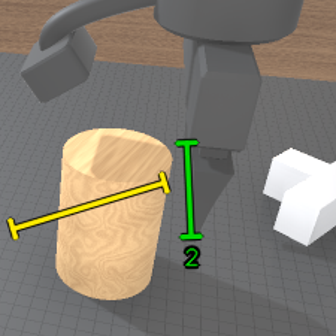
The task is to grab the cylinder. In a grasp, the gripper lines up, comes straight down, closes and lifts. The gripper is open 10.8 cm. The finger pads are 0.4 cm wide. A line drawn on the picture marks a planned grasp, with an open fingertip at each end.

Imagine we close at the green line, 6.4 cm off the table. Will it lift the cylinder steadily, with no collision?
No.
